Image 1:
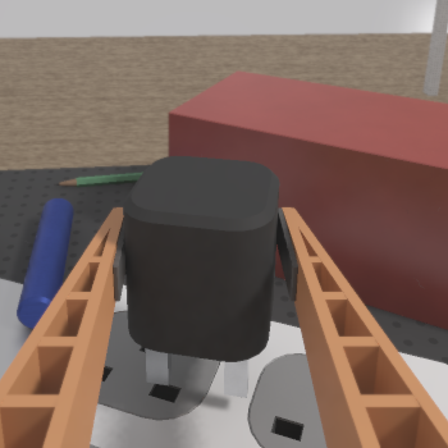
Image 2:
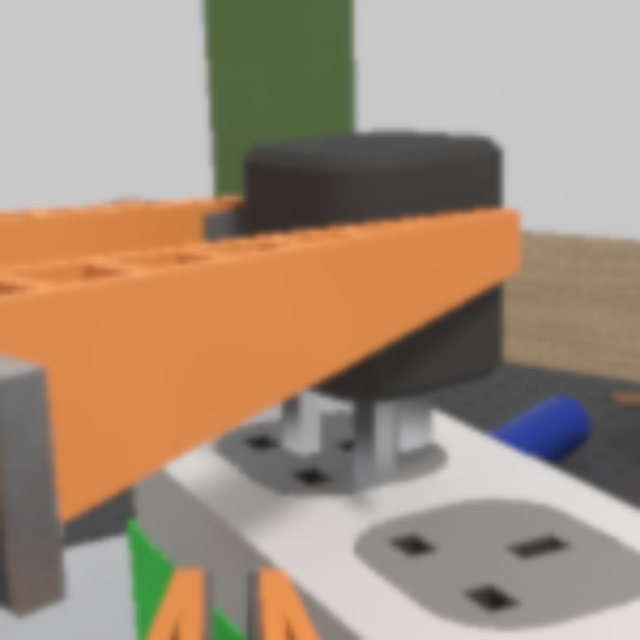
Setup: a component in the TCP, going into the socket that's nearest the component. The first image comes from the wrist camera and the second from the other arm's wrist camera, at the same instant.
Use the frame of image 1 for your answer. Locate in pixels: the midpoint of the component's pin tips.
x=203, y=361
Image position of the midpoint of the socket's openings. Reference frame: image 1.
x=143, y=358
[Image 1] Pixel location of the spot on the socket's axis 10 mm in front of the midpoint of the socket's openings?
x=143, y=332
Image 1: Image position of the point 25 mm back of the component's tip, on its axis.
x=203, y=289
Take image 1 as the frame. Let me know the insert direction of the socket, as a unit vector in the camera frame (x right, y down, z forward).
[-0.01, 0.94, 0.33]
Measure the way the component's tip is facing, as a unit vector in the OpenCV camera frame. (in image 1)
[0.00, 0.95, 0.31]
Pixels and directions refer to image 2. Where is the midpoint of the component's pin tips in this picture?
x=377, y=455
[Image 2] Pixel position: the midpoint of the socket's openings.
x=328, y=450
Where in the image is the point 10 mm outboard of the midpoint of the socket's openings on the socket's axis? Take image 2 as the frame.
x=326, y=402
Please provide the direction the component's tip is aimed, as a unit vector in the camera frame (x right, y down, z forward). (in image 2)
[0.05, 0.97, 0.24]
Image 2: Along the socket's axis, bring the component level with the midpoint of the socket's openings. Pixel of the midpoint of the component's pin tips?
x=378, y=480
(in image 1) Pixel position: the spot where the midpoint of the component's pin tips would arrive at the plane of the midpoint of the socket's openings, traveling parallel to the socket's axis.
x=203, y=375
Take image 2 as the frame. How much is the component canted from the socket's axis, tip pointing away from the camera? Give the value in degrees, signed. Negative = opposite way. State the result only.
-1
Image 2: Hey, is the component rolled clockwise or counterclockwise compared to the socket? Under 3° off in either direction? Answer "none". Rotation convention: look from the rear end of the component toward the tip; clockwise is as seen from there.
Counterclockwise
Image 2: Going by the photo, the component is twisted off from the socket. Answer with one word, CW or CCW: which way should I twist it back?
CW
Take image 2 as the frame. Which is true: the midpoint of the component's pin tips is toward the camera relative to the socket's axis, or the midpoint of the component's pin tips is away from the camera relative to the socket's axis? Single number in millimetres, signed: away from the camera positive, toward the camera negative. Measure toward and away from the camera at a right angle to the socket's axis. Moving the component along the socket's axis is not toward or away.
-16.8
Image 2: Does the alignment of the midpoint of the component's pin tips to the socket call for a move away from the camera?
Yes
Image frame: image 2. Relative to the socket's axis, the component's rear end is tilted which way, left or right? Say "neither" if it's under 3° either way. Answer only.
neither
